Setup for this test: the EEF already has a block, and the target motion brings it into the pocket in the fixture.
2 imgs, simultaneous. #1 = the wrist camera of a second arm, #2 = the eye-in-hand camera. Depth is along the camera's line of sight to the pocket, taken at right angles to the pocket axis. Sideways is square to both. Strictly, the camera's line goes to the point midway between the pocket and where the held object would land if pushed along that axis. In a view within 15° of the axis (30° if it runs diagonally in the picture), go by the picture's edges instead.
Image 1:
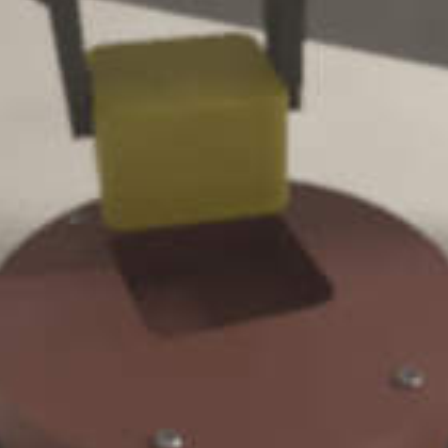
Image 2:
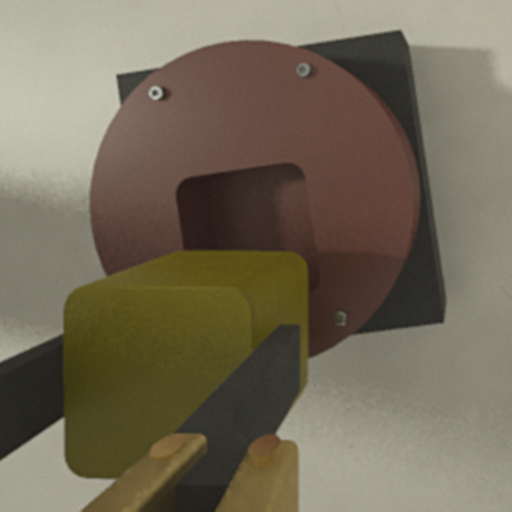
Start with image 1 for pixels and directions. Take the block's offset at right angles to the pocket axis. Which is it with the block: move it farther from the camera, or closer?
Move it closer to the camera, 26 mm.
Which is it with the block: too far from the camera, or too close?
Too far from the camera, 26 mm.
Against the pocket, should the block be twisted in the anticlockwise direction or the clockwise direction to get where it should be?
anticlockwise
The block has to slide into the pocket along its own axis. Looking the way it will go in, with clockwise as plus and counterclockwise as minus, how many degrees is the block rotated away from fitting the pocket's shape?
+8°
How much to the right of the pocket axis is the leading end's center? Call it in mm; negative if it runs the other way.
-8
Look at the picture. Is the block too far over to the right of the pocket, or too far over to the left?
left
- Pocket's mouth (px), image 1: [217, 266]
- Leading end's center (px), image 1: [186, 178]
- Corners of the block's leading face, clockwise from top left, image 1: [94, 148], [252, 131], [290, 212], [108, 233]
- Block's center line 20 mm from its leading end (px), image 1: [183, 114]
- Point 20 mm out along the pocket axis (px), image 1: [215, 201]
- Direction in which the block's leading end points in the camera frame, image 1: [0.02, 0.90, 0.43]
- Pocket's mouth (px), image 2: [247, 235]
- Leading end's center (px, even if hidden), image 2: [237, 322]
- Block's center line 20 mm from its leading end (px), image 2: [194, 355]
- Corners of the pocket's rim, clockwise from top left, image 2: [173, 179], [302, 159], [322, 292], [192, 310]
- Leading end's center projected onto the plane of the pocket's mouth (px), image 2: [257, 307]
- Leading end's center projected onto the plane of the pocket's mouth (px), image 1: [187, 216]
